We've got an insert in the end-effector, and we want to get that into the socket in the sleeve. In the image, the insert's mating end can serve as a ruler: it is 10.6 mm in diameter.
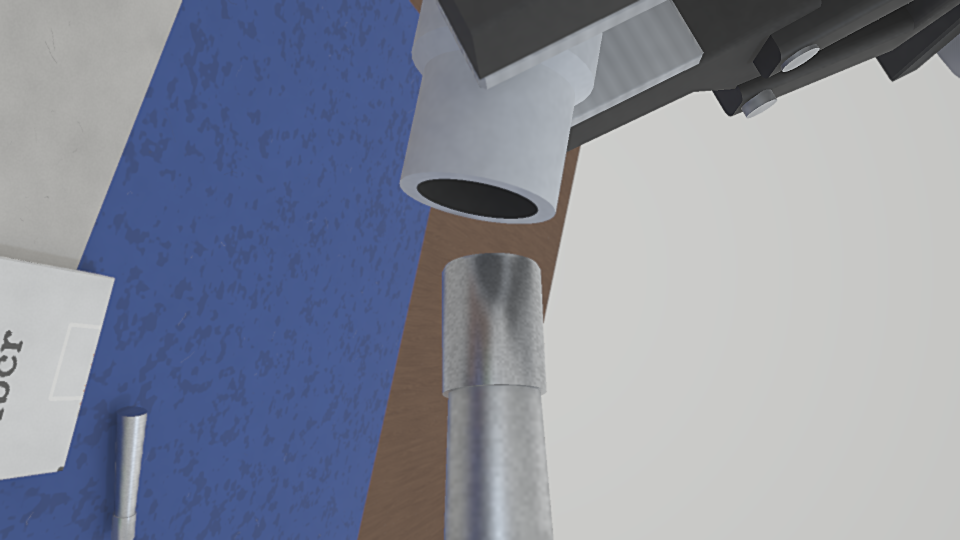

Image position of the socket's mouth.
x=477, y=200
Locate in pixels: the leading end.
x=491, y=269
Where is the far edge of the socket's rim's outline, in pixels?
x=475, y=215
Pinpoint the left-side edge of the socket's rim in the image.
x=416, y=188
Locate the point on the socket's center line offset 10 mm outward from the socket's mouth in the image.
x=457, y=304
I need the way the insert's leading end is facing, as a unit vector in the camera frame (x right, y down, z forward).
[-0.02, -0.95, 0.32]
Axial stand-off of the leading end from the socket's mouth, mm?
4 mm
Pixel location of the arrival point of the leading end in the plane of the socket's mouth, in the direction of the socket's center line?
x=498, y=231
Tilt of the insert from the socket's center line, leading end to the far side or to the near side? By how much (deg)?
9.3° to the far side
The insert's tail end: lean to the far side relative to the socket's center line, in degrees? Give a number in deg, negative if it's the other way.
-9.3
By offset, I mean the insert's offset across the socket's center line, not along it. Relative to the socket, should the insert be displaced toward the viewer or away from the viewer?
Toward the viewer
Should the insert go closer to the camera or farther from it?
Closer
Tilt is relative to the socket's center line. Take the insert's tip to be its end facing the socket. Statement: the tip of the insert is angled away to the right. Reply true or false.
false
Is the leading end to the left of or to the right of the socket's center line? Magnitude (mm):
3 mm right
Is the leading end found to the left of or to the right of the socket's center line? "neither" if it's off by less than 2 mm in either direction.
right
